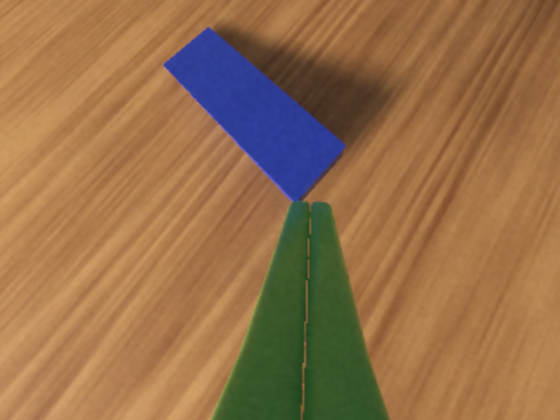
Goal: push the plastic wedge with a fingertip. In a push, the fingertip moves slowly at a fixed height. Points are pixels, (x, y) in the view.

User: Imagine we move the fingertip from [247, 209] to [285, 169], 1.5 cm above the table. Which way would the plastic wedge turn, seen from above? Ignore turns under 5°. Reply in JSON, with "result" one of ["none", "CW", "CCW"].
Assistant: {"result": "CCW"}
